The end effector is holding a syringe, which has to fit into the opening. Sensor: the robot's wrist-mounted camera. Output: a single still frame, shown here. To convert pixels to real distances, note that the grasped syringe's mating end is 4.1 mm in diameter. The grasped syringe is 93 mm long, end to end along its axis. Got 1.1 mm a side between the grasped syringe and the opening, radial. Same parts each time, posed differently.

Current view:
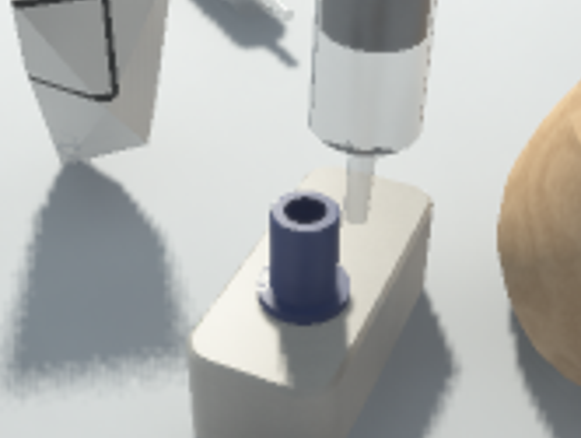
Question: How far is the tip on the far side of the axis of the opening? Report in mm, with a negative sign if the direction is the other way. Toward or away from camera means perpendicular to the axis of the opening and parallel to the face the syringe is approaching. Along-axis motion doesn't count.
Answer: -1.5
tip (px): x=355, y=217
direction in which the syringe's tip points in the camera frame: [-0.04, 0.89, 0.46]
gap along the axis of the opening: 0.2 mm

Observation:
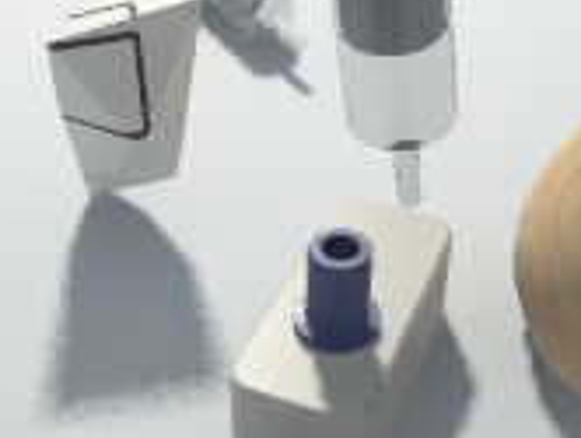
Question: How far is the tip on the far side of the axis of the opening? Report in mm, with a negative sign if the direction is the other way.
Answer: -1.5
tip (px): x=410, y=200
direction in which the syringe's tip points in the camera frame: [0.14, 0.83, 0.54]
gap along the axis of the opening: 11.2 mm

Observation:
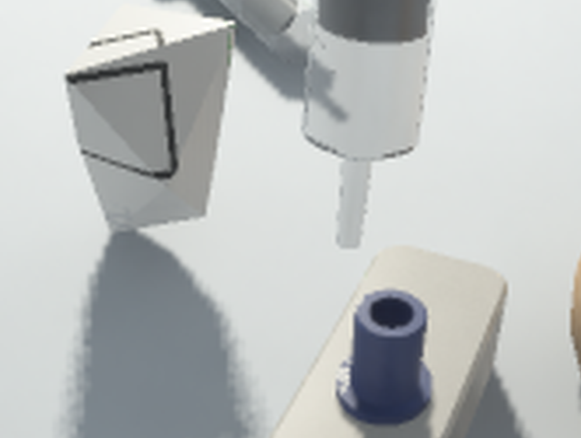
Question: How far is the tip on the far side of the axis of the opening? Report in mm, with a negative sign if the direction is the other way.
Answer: +3.7
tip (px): x=348, y=243
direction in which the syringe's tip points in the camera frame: [-0.07, 0.95, 0.29]
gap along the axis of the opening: 8.9 mm

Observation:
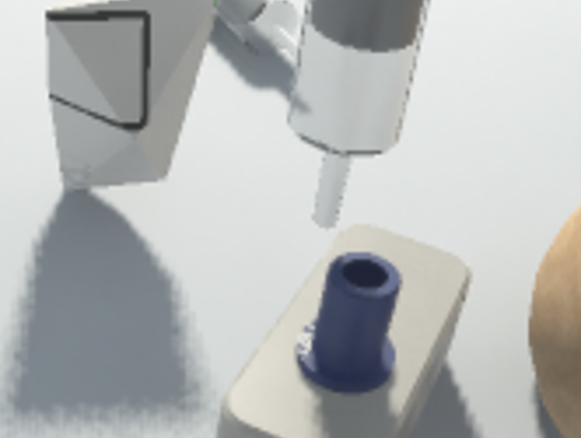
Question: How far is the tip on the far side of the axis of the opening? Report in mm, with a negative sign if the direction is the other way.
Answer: +8.2
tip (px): x=324, y=221
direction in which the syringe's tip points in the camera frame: [-0.14, 0.89, 0.43]
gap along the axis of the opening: 1.0 mm

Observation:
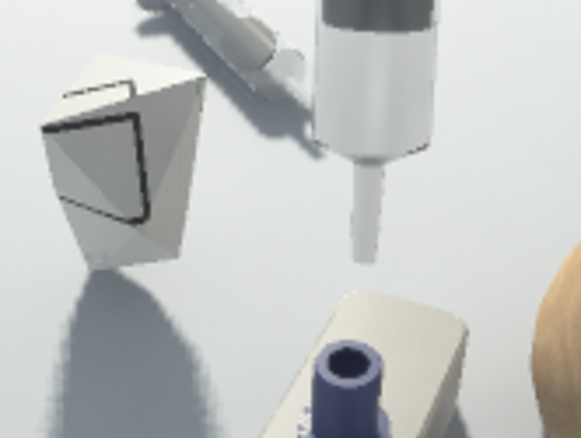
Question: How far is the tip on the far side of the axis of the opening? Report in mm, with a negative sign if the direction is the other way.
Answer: -1.4
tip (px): x=363, y=259
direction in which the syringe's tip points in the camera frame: [-0.03, 0.99, 0.14]
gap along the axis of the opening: 21.3 mm
